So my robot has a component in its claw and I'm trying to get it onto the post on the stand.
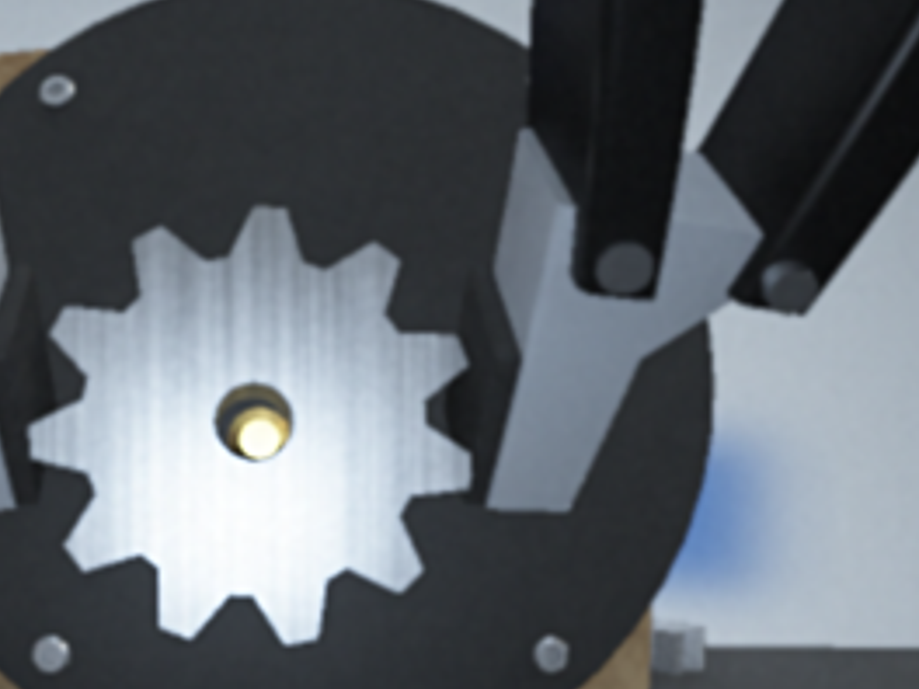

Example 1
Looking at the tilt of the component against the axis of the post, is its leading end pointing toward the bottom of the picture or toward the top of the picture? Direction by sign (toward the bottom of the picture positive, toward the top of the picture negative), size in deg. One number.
0
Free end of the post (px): (259,438)
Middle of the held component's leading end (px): (252,433)
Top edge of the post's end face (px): (259,420)
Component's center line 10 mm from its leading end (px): (253,424)
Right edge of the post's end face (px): (278,438)
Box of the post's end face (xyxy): [241, 421, 278, 456]
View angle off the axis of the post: 5 deg
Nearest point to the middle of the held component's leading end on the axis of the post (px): (260,433)
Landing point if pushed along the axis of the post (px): (252,438)
